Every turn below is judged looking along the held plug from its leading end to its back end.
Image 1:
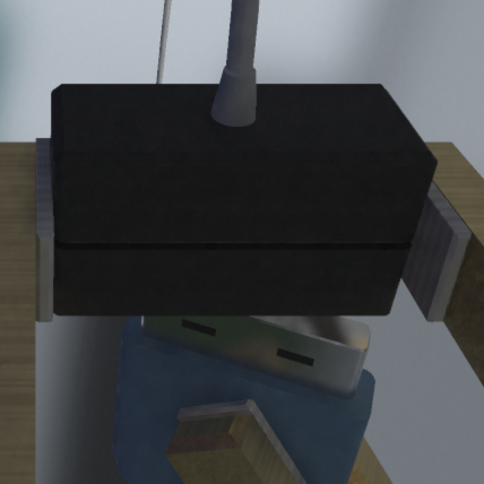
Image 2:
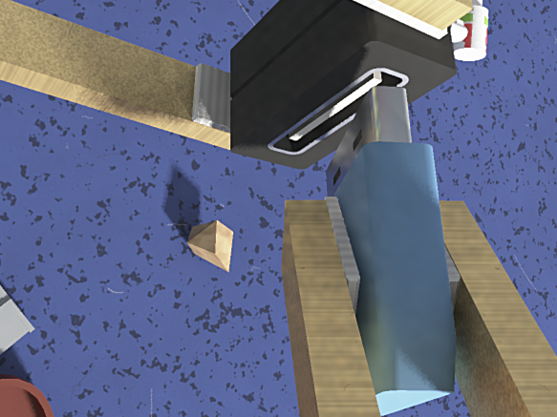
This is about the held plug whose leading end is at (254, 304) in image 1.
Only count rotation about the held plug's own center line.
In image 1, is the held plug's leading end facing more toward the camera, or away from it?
toward
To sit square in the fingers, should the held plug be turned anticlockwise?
no
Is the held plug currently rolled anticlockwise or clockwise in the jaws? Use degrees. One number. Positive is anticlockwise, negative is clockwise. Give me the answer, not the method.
4
